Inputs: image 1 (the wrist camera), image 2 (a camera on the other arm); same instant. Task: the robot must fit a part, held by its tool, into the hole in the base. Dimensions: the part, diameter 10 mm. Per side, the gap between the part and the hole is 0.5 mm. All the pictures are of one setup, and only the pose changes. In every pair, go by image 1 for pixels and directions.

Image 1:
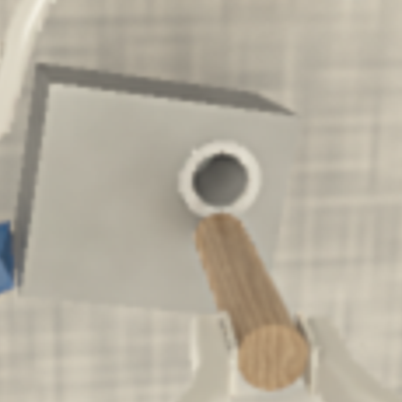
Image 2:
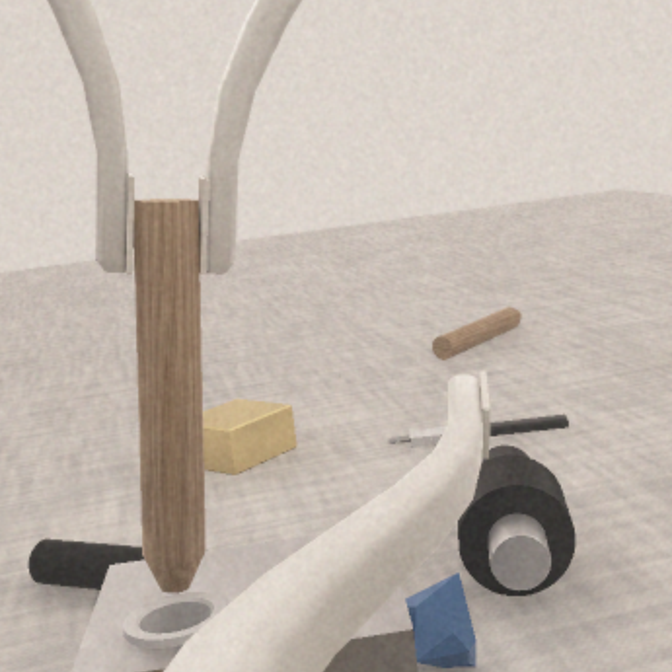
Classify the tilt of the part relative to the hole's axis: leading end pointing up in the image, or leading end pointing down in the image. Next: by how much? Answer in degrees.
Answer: up, 1 degree

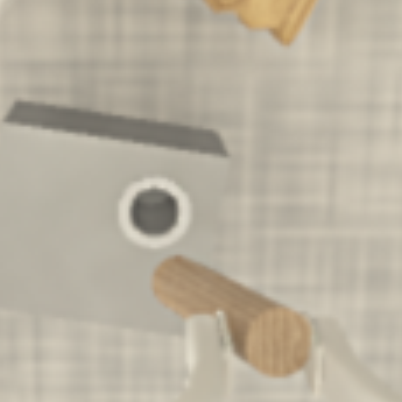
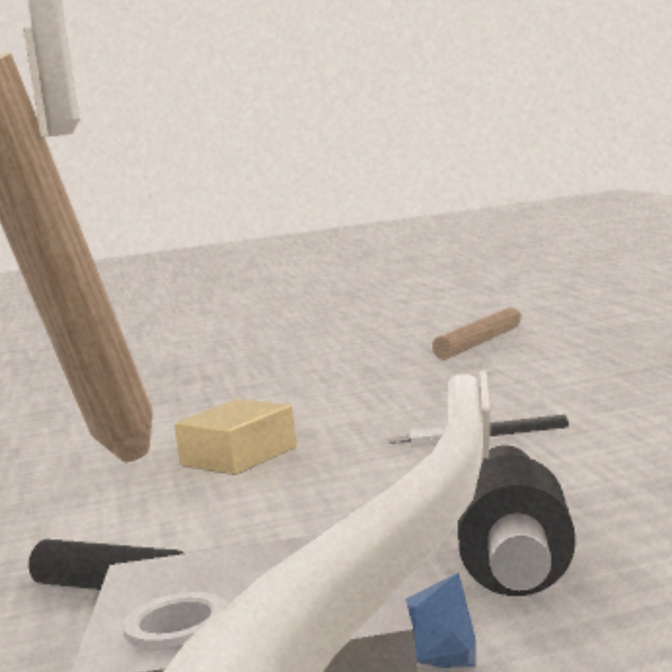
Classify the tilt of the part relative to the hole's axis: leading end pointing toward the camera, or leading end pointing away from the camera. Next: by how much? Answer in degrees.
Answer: away, 8 degrees

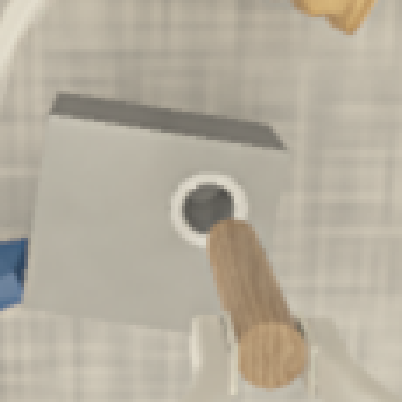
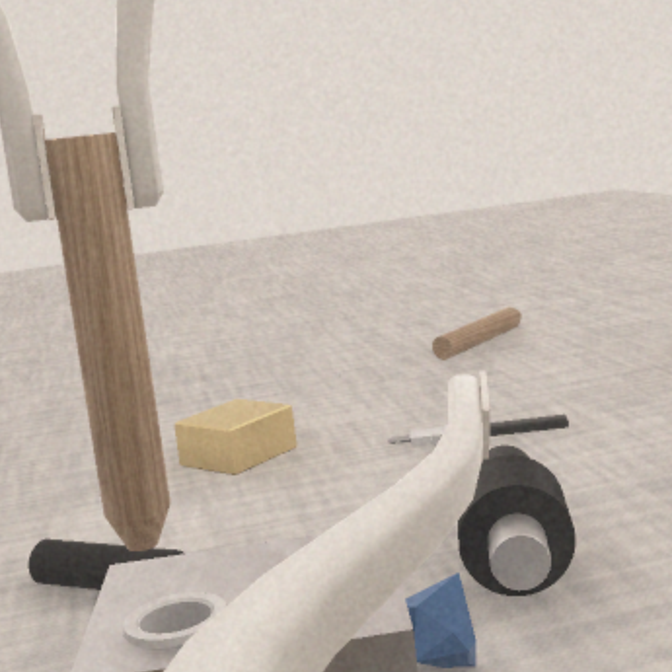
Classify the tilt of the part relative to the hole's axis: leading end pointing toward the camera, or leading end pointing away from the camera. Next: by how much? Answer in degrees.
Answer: 0 degrees

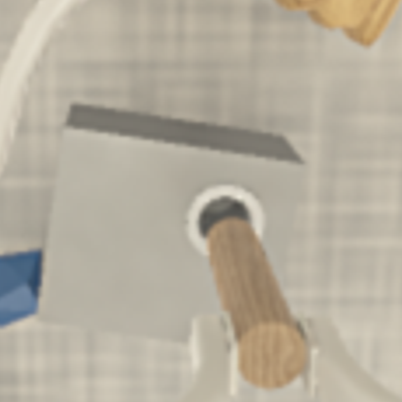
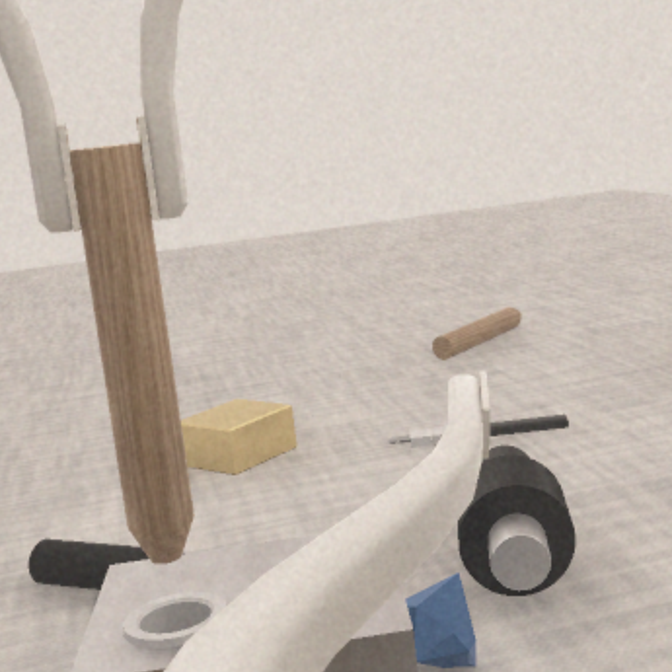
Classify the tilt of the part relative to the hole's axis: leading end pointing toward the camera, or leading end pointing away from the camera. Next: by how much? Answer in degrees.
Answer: 0 degrees

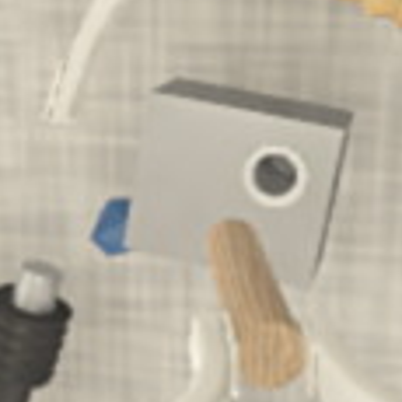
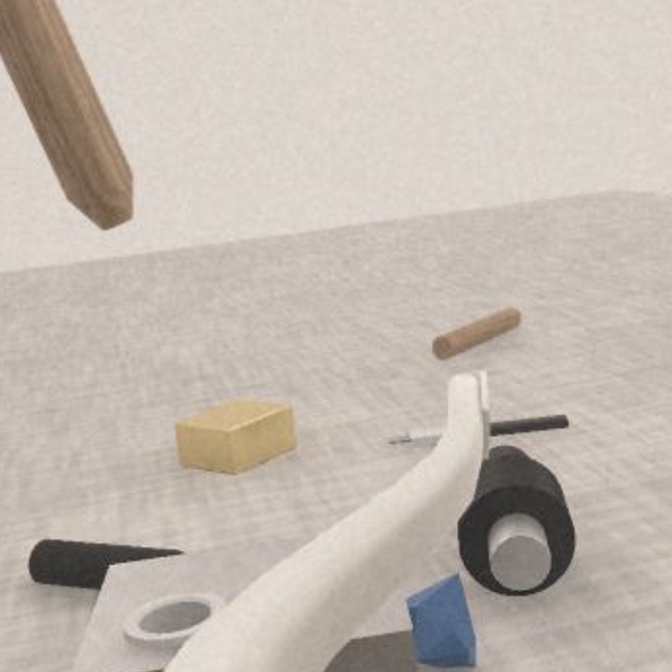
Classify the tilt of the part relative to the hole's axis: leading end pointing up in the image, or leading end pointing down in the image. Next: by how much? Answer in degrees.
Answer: up, 1 degree
